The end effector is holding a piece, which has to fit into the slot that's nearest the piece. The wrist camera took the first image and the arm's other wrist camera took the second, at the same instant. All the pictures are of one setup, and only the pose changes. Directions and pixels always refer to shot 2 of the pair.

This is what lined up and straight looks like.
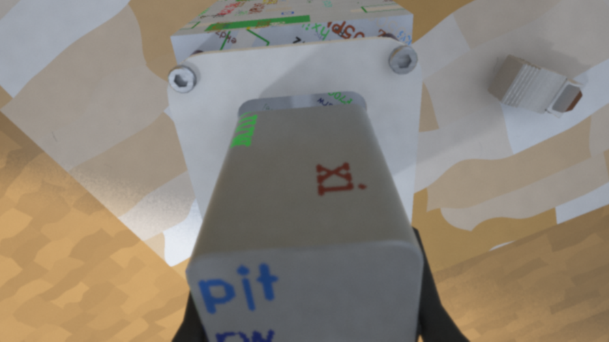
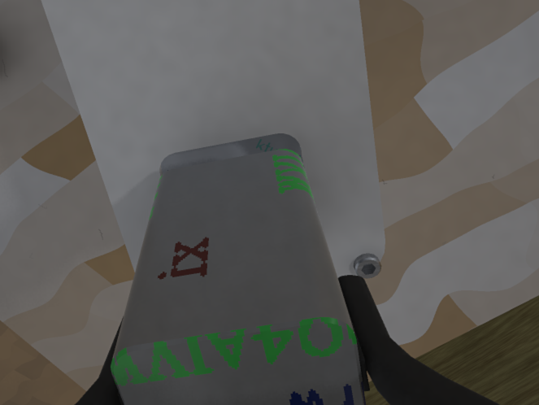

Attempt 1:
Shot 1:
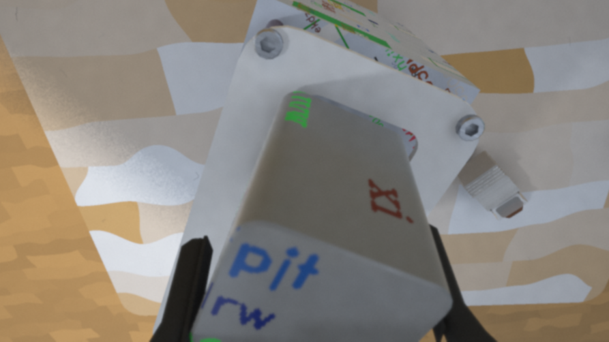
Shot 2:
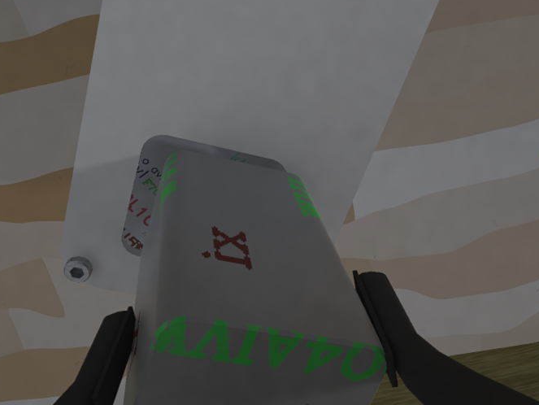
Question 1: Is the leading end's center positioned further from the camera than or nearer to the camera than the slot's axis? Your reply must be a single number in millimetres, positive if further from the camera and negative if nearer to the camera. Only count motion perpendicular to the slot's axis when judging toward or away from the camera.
+1.9
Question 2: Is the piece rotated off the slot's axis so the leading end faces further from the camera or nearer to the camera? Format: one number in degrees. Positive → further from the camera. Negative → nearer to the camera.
+2
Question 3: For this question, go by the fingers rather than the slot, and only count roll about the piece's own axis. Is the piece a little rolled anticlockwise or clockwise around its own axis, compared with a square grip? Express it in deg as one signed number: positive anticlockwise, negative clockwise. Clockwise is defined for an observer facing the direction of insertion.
-28
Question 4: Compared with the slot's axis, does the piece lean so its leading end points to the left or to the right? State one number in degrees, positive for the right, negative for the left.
-3
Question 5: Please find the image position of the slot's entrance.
[202, 209]
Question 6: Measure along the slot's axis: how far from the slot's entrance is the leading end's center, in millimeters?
2.6 mm

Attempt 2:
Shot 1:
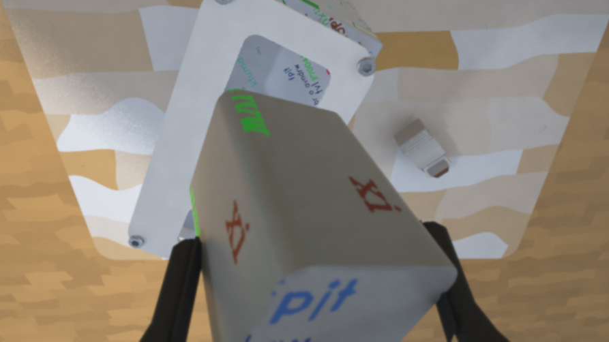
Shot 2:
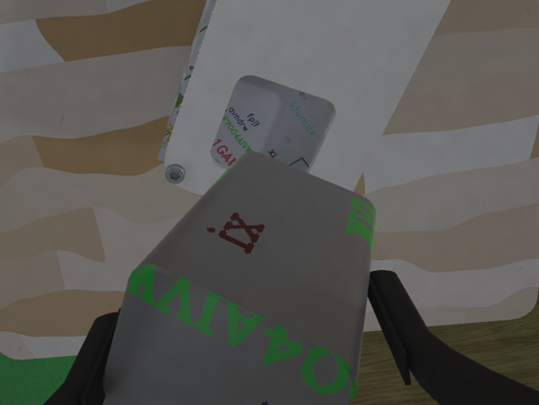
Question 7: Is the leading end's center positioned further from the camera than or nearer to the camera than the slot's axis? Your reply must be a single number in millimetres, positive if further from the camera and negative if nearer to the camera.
+2.0
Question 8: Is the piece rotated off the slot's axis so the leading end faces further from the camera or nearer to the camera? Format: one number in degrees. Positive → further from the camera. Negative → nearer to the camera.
+10
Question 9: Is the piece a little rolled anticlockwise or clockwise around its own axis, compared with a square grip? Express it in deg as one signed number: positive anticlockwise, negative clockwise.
-29
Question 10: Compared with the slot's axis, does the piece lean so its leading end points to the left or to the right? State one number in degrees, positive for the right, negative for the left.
+17
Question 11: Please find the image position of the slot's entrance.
[271, 134]
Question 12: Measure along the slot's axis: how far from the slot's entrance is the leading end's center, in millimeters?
52.4 mm

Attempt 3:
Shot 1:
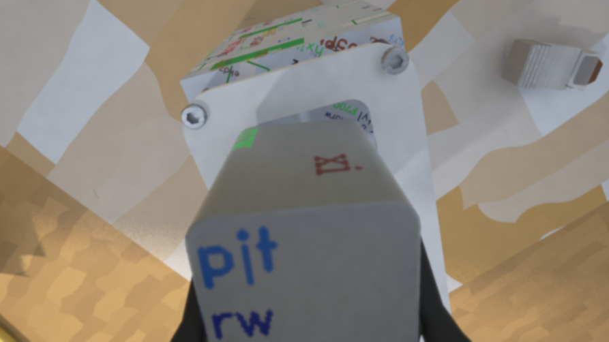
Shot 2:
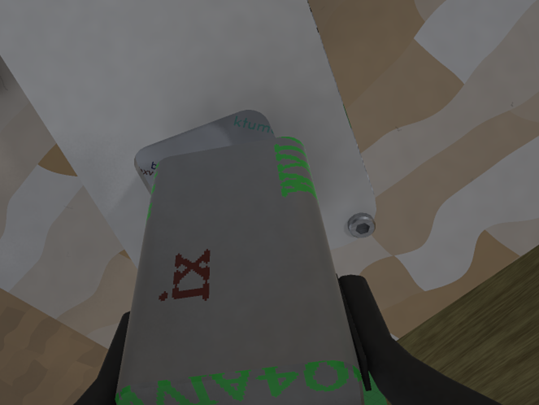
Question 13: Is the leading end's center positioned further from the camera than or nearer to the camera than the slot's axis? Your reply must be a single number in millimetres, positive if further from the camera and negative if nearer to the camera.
-1.1
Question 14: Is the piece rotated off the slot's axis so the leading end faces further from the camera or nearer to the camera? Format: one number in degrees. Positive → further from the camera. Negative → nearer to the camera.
-7
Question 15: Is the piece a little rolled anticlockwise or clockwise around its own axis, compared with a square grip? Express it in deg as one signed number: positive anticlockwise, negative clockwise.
0
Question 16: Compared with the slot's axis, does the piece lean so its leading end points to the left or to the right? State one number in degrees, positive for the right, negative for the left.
0
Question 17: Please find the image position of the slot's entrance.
[220, 186]
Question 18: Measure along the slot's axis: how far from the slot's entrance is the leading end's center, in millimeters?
8.3 mm

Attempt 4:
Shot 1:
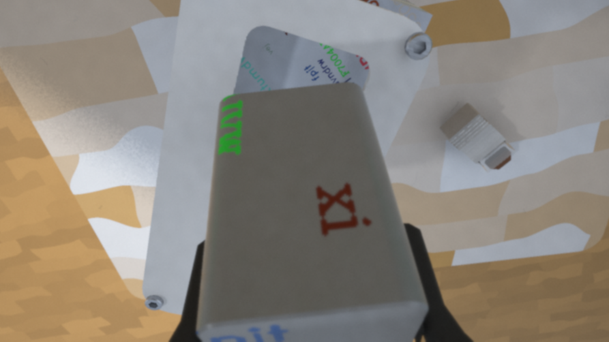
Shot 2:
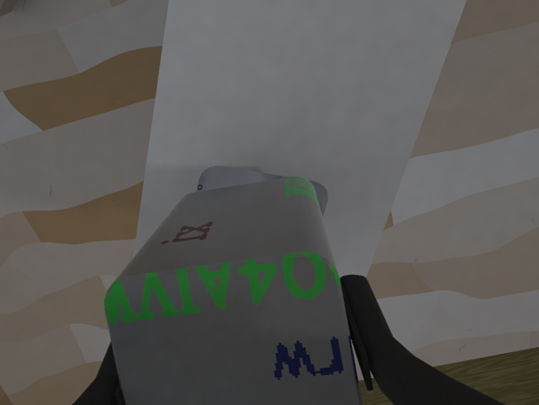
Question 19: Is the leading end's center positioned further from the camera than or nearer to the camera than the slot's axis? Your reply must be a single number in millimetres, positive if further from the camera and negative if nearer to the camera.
-4.4
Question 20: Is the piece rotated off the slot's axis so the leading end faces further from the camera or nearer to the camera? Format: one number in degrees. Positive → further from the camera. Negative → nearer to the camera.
+18
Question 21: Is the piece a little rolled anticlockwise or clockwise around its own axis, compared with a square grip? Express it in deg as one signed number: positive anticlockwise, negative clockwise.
0
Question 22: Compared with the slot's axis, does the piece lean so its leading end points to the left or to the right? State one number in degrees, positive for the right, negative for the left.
+5
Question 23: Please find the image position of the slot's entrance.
[254, 228]
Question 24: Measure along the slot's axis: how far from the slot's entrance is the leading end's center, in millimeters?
15.7 mm
